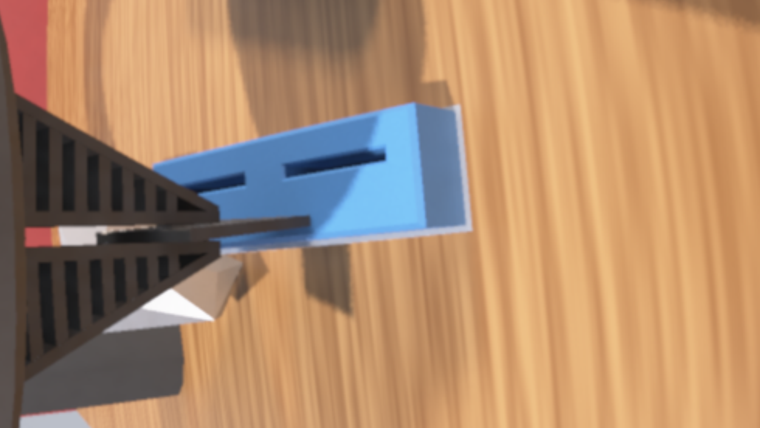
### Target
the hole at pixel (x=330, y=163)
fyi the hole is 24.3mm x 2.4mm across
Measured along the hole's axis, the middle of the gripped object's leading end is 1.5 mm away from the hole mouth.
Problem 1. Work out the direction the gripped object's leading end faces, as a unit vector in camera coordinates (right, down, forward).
[0.47, -0.05, 0.88]

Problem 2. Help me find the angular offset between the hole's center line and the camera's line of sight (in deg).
40°

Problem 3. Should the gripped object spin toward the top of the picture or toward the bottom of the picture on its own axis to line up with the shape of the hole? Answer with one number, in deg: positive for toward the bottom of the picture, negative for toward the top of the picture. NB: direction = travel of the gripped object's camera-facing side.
-3

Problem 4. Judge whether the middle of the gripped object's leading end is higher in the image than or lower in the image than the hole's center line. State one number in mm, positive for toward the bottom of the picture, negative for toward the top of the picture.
+11.3

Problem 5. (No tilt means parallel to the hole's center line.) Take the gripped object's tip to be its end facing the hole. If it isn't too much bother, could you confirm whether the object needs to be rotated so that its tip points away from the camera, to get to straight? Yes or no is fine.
No

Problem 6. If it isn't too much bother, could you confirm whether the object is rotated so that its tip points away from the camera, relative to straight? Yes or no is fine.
Yes

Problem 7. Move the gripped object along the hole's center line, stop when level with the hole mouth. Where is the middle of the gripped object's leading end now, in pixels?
(267, 222)

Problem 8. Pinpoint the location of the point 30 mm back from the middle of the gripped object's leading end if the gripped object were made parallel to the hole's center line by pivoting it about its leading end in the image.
(135, 226)

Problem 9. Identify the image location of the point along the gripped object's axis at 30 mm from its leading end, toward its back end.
(148, 236)

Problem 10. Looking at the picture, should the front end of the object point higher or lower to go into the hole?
lower

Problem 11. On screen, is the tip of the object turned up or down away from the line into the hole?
up

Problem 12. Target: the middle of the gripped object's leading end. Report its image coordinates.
(261, 222)

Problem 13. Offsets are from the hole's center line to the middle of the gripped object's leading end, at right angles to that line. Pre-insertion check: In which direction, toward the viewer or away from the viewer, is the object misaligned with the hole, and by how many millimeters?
Away from the viewer, 16.3 mm

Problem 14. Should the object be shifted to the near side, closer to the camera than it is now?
Yes
